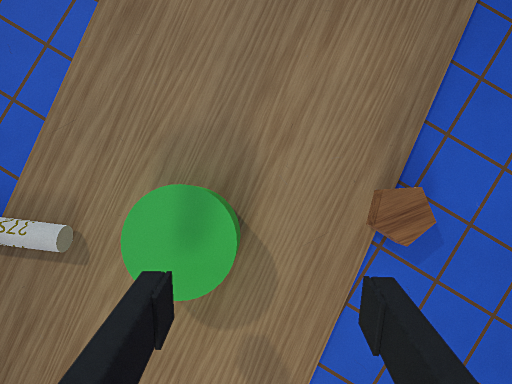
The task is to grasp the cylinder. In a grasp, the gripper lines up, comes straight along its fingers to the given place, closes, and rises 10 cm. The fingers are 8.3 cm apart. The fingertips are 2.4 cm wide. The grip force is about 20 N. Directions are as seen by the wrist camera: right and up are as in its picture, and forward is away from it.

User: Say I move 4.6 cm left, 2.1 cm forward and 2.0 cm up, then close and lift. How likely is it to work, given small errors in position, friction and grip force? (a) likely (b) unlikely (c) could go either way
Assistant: b

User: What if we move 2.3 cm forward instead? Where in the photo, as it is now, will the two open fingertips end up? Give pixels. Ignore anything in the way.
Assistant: (184, 280) and (345, 284)

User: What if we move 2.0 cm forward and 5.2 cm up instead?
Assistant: (183, 178) and (347, 182)

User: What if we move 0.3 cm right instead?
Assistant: (179, 294) and (366, 299)

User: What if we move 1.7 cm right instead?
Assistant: (211, 294) and (398, 299)
